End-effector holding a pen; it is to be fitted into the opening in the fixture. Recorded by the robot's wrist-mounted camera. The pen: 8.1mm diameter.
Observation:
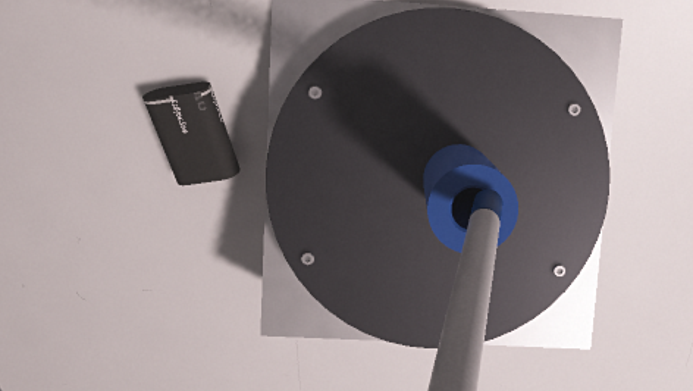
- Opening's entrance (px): (473, 209)
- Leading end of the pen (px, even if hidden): (488, 201)
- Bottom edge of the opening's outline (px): (473, 230)
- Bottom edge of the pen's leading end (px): (488, 210)
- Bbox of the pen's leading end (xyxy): [478, 191, 499, 210]
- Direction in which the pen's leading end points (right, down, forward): [0.14, -0.33, 0.93]
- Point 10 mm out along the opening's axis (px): (476, 217)
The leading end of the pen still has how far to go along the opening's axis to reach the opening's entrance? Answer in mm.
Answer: Unclear when looking along the axis: roughly 0 to 7 mm. A side view would help.
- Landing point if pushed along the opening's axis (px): (488, 200)
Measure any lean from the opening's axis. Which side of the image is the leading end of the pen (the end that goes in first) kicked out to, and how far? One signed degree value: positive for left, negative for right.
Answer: -11.4°
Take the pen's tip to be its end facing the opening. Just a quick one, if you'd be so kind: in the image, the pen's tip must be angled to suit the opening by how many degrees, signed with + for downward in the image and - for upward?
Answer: +12.3°
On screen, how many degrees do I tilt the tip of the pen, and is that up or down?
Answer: 12.3°, down
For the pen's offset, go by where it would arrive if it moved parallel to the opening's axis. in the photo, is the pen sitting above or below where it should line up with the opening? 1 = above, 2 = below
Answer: 1
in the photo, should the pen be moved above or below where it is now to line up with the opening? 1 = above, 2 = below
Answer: 2
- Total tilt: 16.9°
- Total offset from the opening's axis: 5 mm
